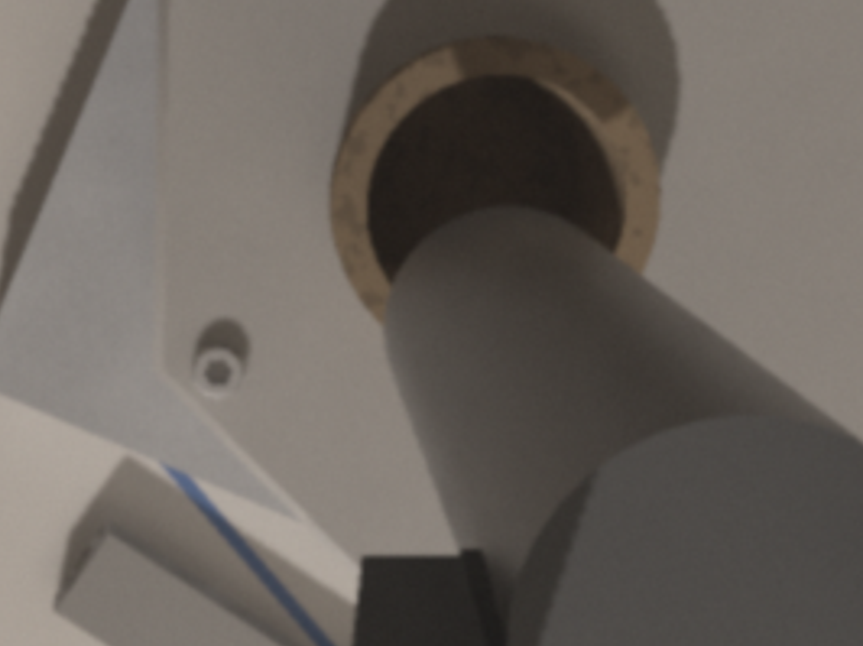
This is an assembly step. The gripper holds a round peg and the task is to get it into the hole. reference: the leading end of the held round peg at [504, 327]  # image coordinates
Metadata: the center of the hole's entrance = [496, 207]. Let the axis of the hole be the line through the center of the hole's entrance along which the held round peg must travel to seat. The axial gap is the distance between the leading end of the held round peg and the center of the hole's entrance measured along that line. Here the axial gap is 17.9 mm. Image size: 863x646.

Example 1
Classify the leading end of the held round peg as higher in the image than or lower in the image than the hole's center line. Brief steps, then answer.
Leading end at [504, 327], hole at [496, 207]
Gap along the axis ≈ 17.9 mm
Pushed straight in, it lands at [483, 299]
Its miss has a component of 92.2 px down in the image
Scale that way ≈ 8.46 px/mm
Offset = 92.2 / 8.46 = 10.9 mm
Final answer: Lower

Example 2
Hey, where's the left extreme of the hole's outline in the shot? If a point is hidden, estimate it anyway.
[365, 206]

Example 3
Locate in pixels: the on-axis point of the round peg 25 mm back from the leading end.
[541, 377]

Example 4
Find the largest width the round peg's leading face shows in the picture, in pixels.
245 px

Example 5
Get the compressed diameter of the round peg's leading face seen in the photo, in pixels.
234 px

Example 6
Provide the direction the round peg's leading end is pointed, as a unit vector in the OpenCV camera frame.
[0.01, -0.26, 0.97]

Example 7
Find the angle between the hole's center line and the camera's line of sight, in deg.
11°

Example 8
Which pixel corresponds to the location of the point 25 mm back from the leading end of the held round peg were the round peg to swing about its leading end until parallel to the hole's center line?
[541, 377]
